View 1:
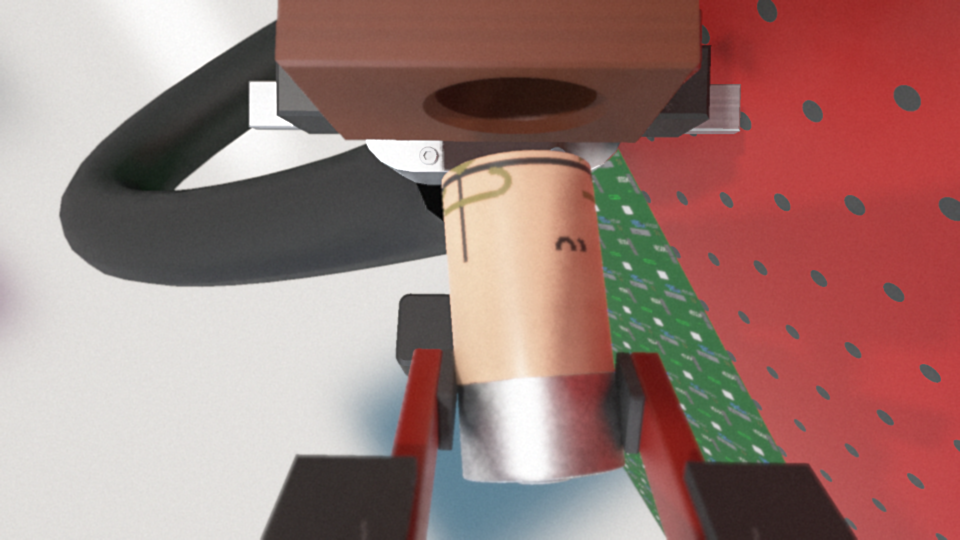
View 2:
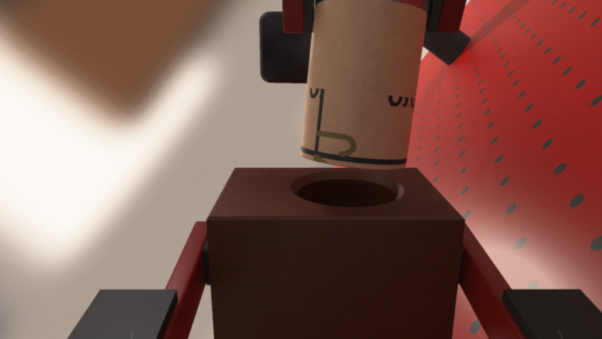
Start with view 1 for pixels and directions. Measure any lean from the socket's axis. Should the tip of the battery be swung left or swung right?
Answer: It should be swung right.
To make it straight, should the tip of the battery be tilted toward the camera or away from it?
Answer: The tip should be tilted 6° toward the camera.
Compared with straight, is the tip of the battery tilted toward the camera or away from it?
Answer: The tip is tilted 6° away from the camera.
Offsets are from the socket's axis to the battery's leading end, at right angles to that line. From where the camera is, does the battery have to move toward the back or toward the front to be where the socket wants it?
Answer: front
